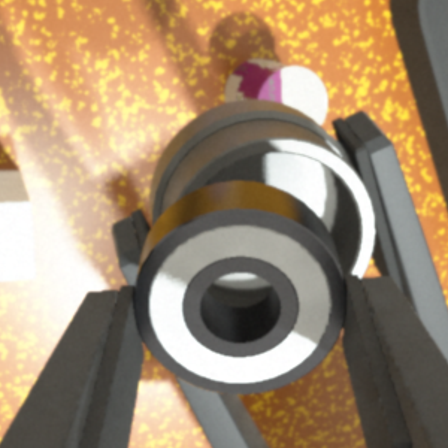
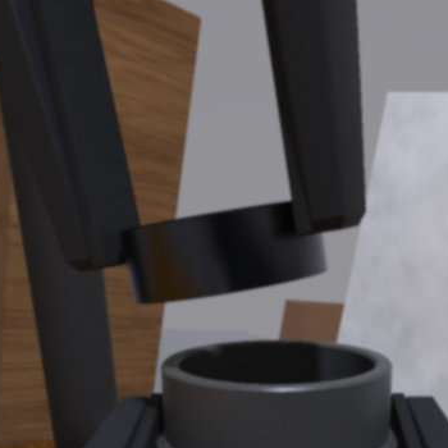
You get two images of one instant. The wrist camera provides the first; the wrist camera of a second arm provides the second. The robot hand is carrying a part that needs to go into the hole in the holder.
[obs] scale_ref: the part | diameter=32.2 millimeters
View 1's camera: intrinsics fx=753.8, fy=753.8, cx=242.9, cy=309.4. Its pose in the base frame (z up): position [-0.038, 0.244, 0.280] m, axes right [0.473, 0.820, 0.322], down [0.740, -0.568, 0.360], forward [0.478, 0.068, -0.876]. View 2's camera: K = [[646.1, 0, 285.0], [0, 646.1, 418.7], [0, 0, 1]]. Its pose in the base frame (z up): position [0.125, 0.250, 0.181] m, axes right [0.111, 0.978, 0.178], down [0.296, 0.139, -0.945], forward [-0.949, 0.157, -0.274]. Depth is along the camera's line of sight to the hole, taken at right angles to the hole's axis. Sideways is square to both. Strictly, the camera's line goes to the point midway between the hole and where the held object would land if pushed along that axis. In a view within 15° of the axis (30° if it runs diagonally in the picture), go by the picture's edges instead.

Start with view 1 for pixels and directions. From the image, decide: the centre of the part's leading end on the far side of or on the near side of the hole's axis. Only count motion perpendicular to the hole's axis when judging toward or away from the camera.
near side
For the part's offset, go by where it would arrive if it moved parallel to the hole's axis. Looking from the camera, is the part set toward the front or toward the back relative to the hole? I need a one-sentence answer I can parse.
It is set toward the front.
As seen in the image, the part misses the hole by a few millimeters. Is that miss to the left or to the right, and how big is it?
To the left, 7.4 mm
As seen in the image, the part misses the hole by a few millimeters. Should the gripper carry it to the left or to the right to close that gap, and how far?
To the right, 7.4 mm
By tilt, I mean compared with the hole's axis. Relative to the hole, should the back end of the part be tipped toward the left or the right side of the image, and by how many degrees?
Toward the right side, 9 degrees
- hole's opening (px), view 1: (273, 243)
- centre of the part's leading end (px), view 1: (239, 274)
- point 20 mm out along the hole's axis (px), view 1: (299, 292)
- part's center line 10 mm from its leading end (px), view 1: (240, 305)
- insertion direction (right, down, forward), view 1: [-0.17, -0.46, 0.87]
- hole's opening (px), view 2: (276, 359)
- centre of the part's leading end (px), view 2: (231, 285)
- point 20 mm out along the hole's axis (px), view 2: (276, 234)
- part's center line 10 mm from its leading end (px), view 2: (220, 222)
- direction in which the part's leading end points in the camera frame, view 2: [0.16, 0.95, 0.28]
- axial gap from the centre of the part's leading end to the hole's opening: 11.9 mm
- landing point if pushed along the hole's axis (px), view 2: (233, 356)
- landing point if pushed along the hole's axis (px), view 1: (228, 246)
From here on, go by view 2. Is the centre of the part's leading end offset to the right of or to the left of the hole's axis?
left
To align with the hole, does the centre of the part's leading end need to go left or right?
right
